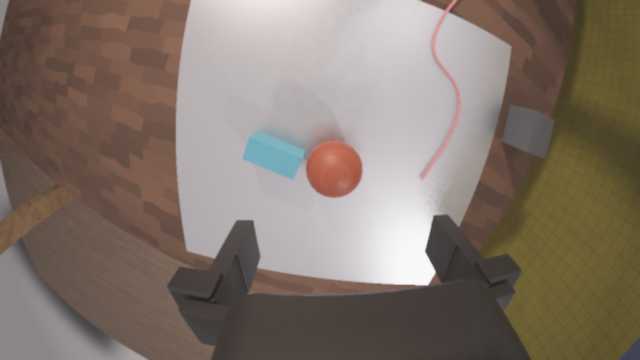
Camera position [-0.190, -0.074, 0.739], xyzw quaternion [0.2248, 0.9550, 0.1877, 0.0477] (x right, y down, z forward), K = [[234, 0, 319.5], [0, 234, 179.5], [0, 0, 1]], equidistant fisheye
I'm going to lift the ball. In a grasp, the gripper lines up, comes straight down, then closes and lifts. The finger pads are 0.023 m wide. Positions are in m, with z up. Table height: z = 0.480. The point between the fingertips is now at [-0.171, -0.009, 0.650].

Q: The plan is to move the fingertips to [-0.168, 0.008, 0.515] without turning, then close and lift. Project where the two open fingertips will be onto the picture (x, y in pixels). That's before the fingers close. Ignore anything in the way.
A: [296, 173] and [378, 172]

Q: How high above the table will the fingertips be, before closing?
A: 0.035 m

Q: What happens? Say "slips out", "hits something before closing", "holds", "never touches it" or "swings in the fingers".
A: holds
